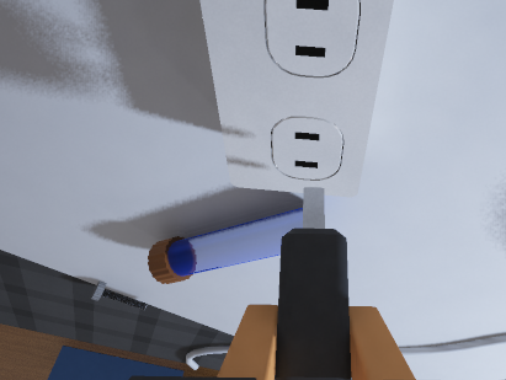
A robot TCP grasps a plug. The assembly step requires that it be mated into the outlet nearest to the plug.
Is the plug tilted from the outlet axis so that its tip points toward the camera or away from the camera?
Toward

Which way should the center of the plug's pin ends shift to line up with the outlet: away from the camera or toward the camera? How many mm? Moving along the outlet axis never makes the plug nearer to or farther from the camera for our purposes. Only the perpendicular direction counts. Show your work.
Tip at (313, 198), outlet at (306, 150)
Gap along the axis ≈ 12.5 mm
Pushed straight in, it lands at (316, 168)
Its miss has a component of 16.6 px away from the camera
Scale that way ≈ 2.11 px/mm
Offset = 16.6 / 2.11 = 7.9 mm
Answer: Toward, 7.9 mm

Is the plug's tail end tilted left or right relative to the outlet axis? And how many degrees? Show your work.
Tip at (313, 198)
50 mm back along its center line: (311, 370)
If it were straight, that would be at (295, 360)
The difference has a component of 18.3 px right
At about 4.02 px/mm, that's 18.3 / 4.02 = 4.6 mm
Its tail end leans asin(4.6 / 50) = 5° that way, so its tip points left
Answer: Right, 5°
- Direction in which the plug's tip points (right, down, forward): [0.01, -0.87, 0.49]
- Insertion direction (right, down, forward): [0.09, -0.76, 0.64]
